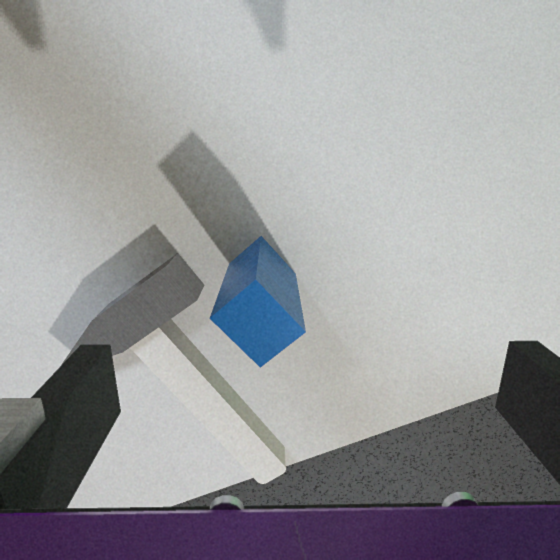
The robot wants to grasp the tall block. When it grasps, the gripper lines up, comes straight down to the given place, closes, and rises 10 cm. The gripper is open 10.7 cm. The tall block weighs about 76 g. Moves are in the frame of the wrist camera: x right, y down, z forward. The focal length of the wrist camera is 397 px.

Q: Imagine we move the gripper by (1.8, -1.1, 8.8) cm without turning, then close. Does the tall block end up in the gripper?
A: No

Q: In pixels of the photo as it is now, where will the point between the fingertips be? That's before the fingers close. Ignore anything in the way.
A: (333, 311)
